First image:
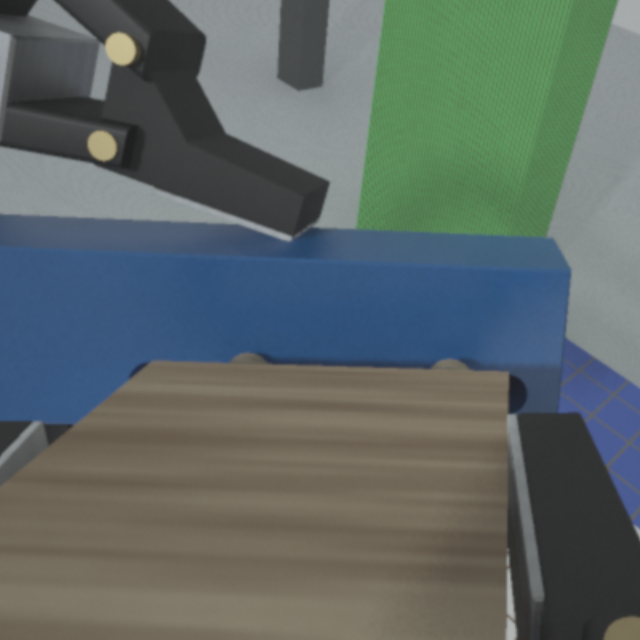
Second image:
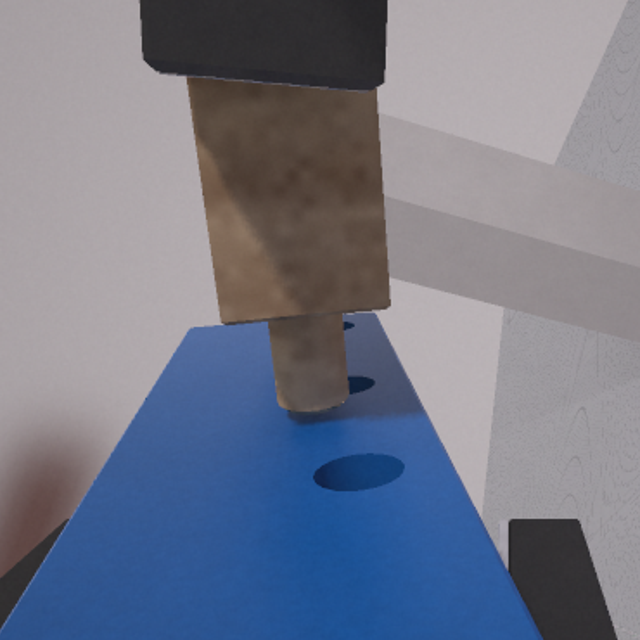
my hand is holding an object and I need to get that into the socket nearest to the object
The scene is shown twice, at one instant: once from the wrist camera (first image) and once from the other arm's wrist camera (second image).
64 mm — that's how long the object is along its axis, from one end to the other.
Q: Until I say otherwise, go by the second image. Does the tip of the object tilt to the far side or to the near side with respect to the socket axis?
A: far side
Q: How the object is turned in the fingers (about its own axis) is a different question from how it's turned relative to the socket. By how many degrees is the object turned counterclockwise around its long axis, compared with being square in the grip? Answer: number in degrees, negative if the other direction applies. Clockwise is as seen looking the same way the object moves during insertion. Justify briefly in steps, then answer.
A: Across its tip, its midline runs from (275, 356) to (333, 349)
Square in the fingers, that would run from (275, 356) to (333, 349)
So it's rolled about 0°
So: 0
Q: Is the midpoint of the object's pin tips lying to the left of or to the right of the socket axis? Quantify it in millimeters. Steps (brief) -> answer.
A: Tip at (304, 353), socket at (335, 351)
Gap along the axis ≈ 2.4 mm
Pushed straight in, it lands at (306, 373)
Its miss has a component of 30.3 px left
Scale that way ≈ 8.45 px/mm
Offset = 30.3 / 8.45 = 3.6 mm
So: 3.6 mm left
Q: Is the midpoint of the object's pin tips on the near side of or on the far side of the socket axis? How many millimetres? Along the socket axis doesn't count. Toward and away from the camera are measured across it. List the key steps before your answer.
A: The second image: tip at (304, 353), socket at (335, 351)
The first image: tip at (350, 375), socket at (408, 391)
Let g be the gap along the axis, d the offset away from the second image's camera, and s the offset to the right in the second image
s ≈ -3.6 mm
In the second image it looks 0.2 mm out along the axis: 0.97 g + 0.25 d = 0.2
In the first image it looks -8.8 mm across the axis (right is positive): 1.0 d + 0.08 s = -8.8
Solving: g = 2.4 mm, d = -8.5 mm
So: 8.5 mm to the near side
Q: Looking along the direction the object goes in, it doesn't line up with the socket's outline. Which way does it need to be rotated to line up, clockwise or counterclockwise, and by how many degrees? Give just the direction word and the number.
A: clockwise 2
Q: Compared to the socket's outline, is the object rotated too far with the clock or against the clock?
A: against
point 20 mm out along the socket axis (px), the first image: (398, 466)
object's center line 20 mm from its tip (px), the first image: (312, 448)
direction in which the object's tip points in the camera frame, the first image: [0.05, -0.24, 0.97]
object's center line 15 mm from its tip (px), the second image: (291, 223)
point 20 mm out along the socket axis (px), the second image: (320, 193)
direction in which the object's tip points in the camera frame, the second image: [0.01, 0.95, 0.31]
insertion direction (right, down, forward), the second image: [0.03, 0.97, 0.23]
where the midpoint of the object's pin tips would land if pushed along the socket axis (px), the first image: (352, 368)
